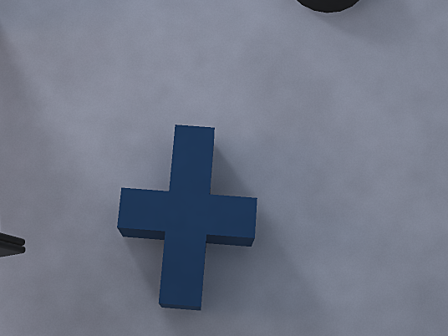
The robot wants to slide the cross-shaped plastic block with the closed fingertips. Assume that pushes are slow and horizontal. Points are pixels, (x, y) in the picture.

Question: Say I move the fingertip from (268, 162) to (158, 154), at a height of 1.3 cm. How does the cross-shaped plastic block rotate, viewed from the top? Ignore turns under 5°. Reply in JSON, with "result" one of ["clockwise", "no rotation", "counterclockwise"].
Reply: {"result": "counterclockwise"}
